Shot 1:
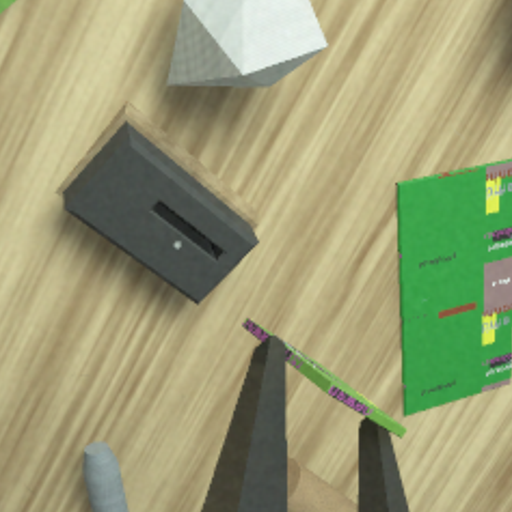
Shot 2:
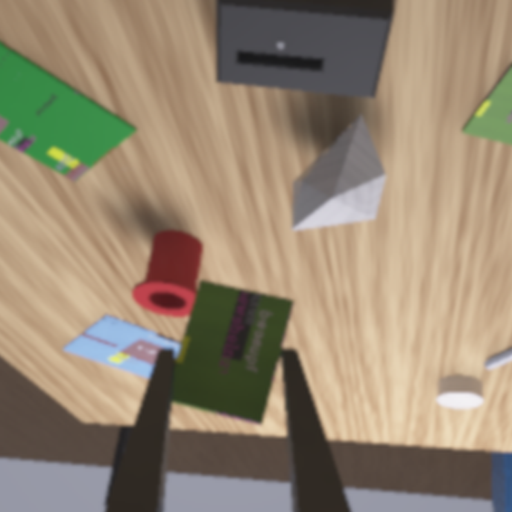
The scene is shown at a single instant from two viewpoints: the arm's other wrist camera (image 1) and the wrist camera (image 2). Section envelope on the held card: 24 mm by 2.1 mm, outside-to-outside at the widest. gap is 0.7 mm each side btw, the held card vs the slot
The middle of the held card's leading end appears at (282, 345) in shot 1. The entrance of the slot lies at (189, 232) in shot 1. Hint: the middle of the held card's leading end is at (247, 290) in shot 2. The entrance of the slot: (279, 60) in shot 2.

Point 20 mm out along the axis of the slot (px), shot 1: (199, 263)
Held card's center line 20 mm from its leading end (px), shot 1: (333, 385)
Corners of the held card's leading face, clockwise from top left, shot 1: (246, 316), (320, 363), (314, 371), (240, 325)
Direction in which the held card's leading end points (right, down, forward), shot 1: [-0.54, -0.41, 0.73]
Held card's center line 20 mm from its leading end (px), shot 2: (226, 365)
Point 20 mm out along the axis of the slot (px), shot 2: (273, 102)
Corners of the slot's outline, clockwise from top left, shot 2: (237, 51), (322, 59), (321, 70), (237, 62)
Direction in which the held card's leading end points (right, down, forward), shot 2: [0.26, -0.92, 0.30]
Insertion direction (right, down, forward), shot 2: [0.13, -0.81, 0.57]
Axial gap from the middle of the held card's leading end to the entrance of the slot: 78.0 mm
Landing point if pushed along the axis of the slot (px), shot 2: (276, 98)
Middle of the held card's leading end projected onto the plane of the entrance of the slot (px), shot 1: (218, 200)
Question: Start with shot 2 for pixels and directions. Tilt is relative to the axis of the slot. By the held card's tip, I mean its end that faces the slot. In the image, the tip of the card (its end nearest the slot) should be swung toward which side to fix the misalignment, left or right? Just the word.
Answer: left
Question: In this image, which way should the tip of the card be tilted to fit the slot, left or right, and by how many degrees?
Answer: Left, 7 degrees
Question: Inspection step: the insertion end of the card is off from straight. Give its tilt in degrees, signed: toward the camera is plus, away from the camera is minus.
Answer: 16°
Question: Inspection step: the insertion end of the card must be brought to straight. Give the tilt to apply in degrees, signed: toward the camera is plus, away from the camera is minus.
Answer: -16°
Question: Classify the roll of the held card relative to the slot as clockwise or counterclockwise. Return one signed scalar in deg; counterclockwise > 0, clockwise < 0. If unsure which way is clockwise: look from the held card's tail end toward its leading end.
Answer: +2
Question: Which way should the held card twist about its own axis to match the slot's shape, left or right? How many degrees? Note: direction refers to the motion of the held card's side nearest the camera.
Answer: 2 deg right
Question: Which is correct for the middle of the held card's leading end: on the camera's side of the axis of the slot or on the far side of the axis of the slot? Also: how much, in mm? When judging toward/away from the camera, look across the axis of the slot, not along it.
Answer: 12.9 mm to the far side
